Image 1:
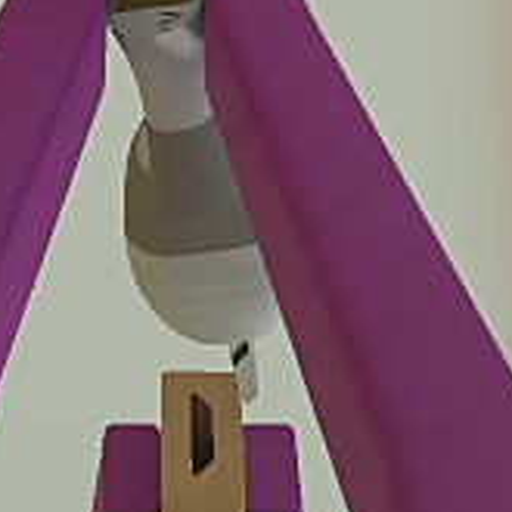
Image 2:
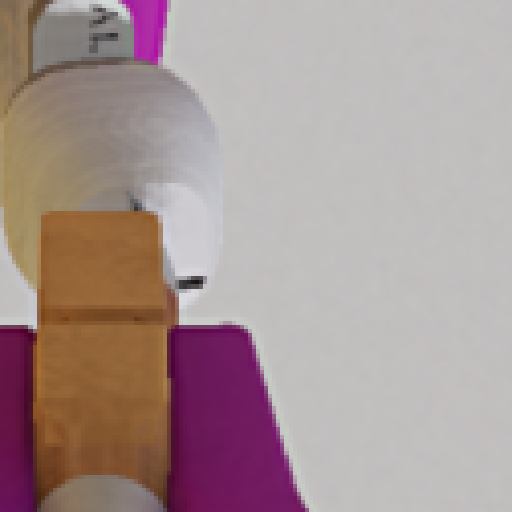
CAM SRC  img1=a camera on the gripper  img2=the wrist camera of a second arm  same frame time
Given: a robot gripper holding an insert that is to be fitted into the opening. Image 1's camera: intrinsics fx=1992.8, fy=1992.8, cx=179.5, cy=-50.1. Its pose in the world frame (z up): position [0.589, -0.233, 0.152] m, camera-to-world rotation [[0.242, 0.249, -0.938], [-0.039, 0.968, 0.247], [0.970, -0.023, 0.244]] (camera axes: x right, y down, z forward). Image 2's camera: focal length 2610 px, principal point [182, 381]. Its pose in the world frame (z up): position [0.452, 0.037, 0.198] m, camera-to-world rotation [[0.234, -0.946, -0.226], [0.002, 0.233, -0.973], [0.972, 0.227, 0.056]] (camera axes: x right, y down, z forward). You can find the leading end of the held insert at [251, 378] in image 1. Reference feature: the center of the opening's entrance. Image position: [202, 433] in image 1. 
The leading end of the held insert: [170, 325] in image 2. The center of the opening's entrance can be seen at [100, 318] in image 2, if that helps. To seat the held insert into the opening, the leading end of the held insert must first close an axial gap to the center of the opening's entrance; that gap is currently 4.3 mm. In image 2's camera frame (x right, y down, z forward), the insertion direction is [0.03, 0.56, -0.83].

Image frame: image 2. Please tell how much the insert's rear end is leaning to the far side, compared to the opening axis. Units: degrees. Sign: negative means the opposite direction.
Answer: 1
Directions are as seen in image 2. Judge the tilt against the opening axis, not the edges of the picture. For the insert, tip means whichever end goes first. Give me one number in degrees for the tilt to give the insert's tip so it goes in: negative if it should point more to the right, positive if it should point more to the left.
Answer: +11°
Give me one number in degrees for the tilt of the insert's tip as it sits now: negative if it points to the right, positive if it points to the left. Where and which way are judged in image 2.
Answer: -11°
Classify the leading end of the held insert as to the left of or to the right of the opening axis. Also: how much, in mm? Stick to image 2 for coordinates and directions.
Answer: 4.8 mm right
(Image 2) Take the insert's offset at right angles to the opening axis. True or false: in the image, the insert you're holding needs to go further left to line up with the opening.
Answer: True
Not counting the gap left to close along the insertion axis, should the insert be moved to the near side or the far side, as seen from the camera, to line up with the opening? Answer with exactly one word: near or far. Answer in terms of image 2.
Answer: near
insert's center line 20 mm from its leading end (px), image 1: [217, 229]
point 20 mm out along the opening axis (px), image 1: [206, 288]
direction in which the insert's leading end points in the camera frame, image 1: [0.18, 0.82, 0.54]
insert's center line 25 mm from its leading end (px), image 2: [100, 164]
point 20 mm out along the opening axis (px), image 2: [100, 174]
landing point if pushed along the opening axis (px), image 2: [172, 358]
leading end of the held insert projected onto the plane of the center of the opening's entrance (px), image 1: [250, 408]
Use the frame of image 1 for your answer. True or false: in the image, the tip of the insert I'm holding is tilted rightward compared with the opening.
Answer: True
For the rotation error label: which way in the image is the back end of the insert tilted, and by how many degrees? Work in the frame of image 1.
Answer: Left, 11°
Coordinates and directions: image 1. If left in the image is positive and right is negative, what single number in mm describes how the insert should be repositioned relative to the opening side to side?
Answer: +4.7 mm
